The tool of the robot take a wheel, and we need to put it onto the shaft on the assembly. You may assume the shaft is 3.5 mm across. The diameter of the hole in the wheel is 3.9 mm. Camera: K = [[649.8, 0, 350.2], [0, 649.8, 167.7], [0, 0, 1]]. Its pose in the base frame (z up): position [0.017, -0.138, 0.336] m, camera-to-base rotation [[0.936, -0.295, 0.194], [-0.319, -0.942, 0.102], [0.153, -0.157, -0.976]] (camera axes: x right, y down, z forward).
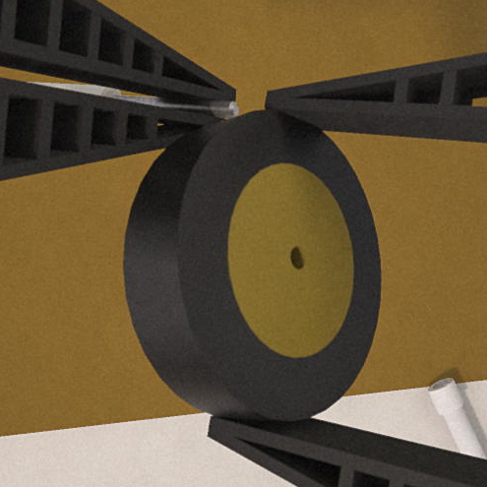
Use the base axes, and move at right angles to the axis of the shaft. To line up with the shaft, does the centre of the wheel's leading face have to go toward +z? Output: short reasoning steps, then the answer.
Move toward the bottom of the picture ≈ -29.1 mm, along [-0.40, -0.91, -0.13]
Move further from the camera ≈ 10.6 mm, along [0.49, -0.09, -0.87]
z: -29.1 × -0.13 + 10.6 × -0.87 = -5.4 mm
So: no
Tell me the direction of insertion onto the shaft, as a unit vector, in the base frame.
[-0.78, 0.41, -0.48]
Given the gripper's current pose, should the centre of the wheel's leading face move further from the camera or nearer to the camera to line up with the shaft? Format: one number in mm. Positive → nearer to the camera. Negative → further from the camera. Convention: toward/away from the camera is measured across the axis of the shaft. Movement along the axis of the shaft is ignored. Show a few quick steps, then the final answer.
Leading end at (243, 265), shaft at (236, 110)
Gap along the axis ≈ 11.6 mm
Pushed straight on, it lands at (188, 256)
Its miss has a component of 30.1 px nearer to the camera
Scale that way ≈ 2.85 px/mm
Offset = 30.1 / 2.85 = 10.6 mm
So: -10.6
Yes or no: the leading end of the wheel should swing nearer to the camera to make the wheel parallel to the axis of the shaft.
yes
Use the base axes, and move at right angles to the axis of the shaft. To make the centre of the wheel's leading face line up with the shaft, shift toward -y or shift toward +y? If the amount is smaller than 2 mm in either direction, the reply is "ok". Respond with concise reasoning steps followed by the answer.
Move toward the bottom of the picture ≈ -29.1 mm, along [-0.40, -0.91, -0.13]
Move further from the camera ≈ 10.6 mm, along [0.49, -0.09, -0.87]
y: -29.1 × -0.91 + 10.6 × -0.09 = 25.5 mm
So: +y
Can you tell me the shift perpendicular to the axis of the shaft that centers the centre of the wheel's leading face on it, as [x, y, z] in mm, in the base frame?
[16.8, 25.4, -5.3]
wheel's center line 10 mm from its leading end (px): (285, 259)
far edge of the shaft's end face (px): (238, 110)
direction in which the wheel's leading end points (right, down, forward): [-0.81, 0.18, 0.55]
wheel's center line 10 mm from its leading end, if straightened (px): (293, 273)
